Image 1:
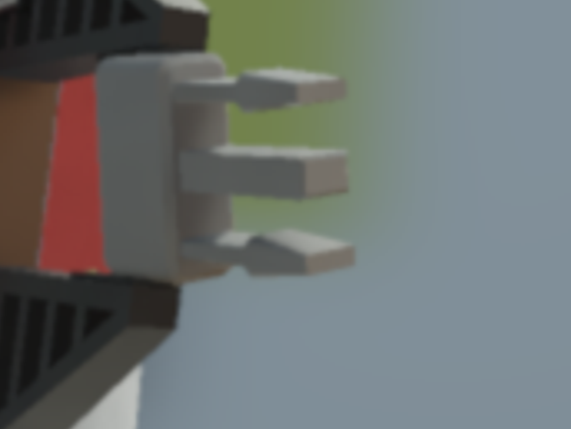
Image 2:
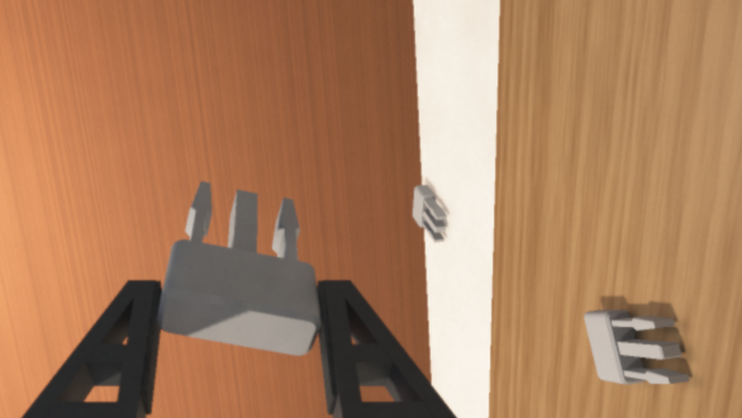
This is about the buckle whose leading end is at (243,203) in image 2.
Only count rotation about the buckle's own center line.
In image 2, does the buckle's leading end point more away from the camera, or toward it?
away

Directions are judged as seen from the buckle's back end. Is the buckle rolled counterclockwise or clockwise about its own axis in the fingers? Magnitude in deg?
clockwise, 12°

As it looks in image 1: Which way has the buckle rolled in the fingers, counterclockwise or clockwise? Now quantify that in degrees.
counterclockwise, 12°

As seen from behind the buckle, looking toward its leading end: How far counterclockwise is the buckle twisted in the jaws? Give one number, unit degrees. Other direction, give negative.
-12
